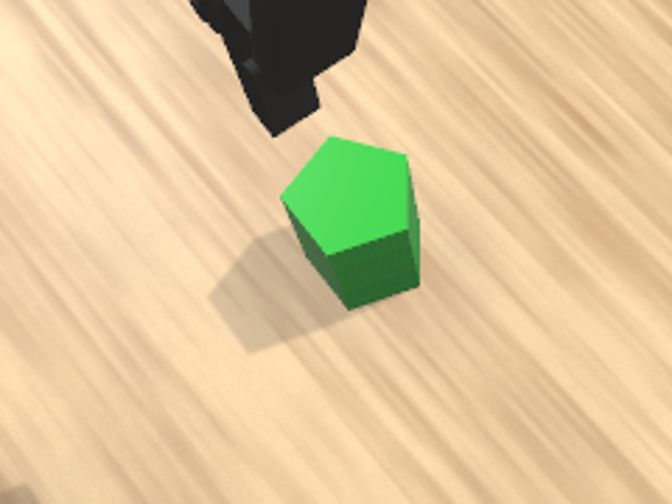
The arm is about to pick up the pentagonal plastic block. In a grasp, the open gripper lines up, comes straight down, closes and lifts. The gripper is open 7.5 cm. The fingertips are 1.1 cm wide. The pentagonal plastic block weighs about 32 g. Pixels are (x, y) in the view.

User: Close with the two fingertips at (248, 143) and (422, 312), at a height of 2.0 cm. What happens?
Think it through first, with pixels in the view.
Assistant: Way in: clear.
The fingers overlap it by 2.2 cm from their tips.
Width at the pads: 3.1 cm
Once gripped, the pads press on it about 20° from head-on.
Weight: about 32 g
Center of mass: (360, 225), 0.5 cm horizontally from the middle of where it's gripped
The pads can hold that.
Answer: It's held firmly, and lifts cleanly.
